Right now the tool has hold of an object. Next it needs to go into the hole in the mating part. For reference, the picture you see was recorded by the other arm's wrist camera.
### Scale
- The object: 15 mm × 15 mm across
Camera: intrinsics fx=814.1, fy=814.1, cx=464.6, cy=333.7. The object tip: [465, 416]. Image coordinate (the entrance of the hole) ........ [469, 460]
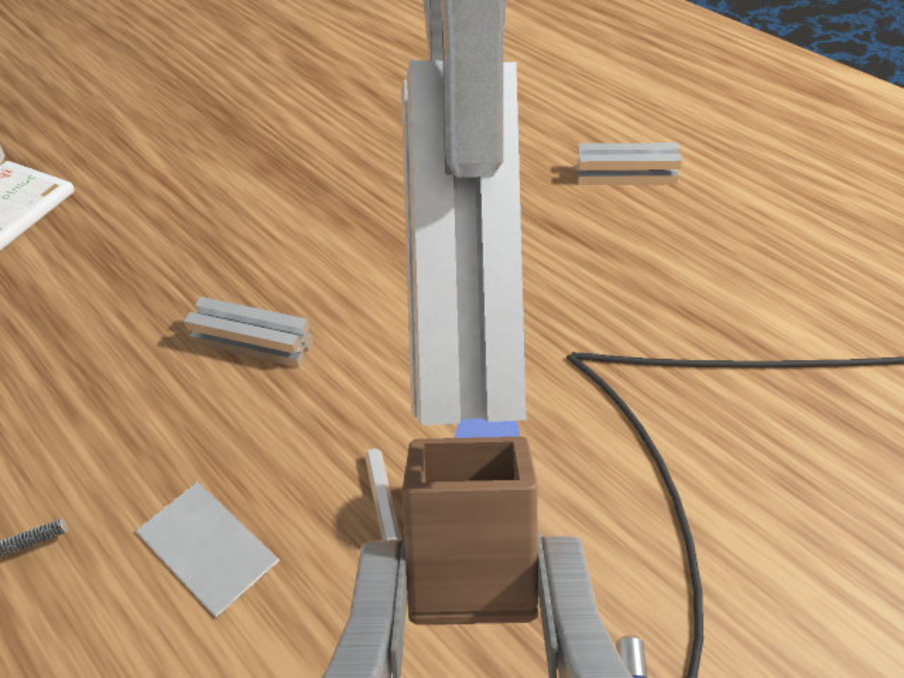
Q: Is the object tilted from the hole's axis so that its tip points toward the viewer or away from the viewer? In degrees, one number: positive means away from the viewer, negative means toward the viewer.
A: -14
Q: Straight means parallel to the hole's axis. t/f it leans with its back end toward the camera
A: false
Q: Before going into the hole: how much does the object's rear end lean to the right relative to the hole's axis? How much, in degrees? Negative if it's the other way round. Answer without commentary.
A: 0
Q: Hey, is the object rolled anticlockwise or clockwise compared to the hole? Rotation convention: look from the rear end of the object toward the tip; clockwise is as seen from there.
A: anticlockwise
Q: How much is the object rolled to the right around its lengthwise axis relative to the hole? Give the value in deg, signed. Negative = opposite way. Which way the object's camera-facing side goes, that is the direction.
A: 9
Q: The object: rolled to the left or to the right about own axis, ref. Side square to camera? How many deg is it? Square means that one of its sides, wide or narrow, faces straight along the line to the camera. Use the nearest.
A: right, 9°
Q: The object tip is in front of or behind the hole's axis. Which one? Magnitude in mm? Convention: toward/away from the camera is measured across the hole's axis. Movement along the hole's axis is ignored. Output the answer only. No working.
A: in front, 8 mm
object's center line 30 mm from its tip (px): [459, 216]
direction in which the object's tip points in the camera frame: [0.03, 1.00, 0.02]
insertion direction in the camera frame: [0.02, 0.97, 0.26]
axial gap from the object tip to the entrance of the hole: 11 mm
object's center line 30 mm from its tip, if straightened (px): [460, 215]
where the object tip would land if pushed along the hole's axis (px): [467, 482]
